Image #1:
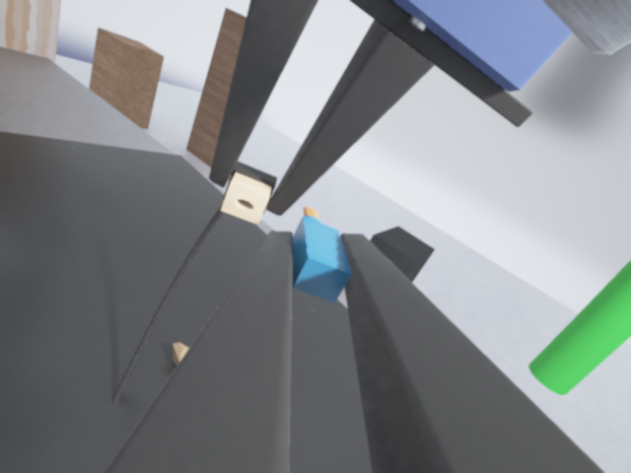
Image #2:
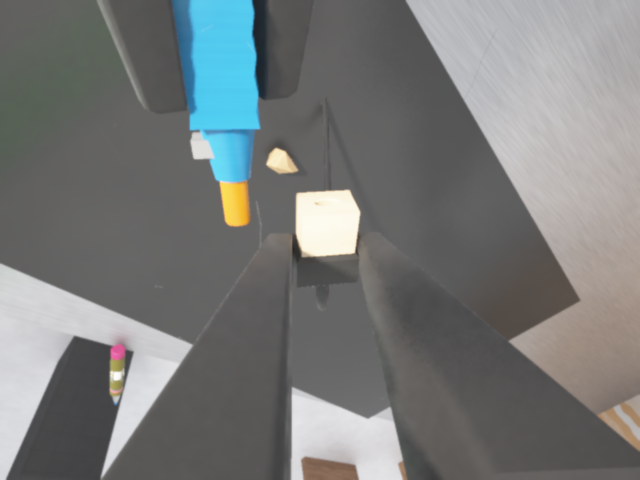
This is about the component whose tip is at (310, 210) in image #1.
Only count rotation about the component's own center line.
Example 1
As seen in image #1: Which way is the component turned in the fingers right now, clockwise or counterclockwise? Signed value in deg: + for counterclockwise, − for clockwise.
-22

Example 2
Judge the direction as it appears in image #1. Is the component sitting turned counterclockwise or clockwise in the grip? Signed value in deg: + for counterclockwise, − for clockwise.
-22
